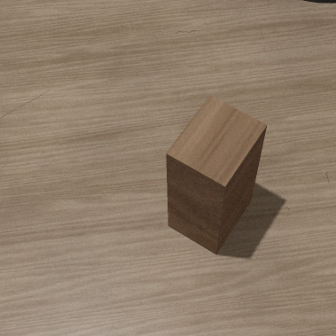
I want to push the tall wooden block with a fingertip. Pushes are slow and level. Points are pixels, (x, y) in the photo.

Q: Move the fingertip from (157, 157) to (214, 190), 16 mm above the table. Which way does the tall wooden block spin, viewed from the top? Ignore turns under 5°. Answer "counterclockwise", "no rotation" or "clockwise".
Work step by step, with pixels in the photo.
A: In the photo, it goes mostly right.
The center of mass is at (213, 179). Projected to the push's height, it's at (211, 201).
The push's line passes above the center of mass.
Pushing right, above the center of mass, turns it clockwise.
Answer: clockwise
